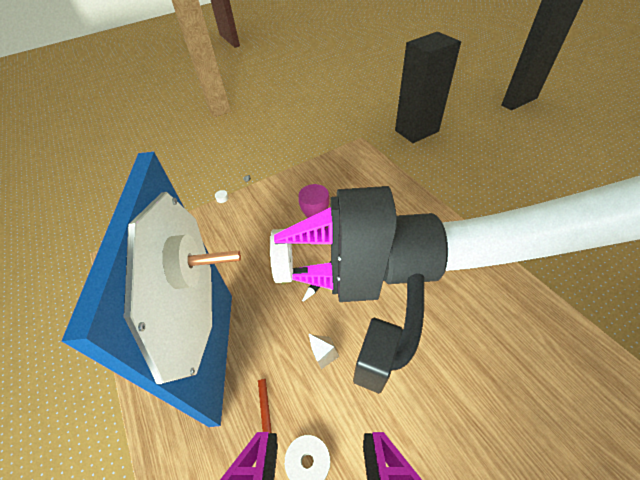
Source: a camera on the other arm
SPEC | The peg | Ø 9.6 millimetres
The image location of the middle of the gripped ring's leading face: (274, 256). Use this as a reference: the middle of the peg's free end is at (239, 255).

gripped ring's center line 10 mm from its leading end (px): (285, 255)
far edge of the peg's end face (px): (240, 255)
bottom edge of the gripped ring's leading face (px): (276, 282)
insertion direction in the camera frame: [-0.99, 0.11, 0.01]
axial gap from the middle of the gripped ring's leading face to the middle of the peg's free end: 3.1 cm
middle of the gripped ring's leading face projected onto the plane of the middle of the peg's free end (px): (240, 259)
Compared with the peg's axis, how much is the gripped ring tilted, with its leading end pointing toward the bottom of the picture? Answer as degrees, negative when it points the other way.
-2
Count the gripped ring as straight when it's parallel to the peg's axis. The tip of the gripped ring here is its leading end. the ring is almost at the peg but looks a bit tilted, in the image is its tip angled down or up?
its tip is angled up.
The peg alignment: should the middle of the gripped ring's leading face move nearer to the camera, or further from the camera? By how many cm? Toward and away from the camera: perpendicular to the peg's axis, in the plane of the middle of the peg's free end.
Unclear from this view: probably between 1.1 cm nearer and 0.5 cm further. I'd look again from closer, or from another side.
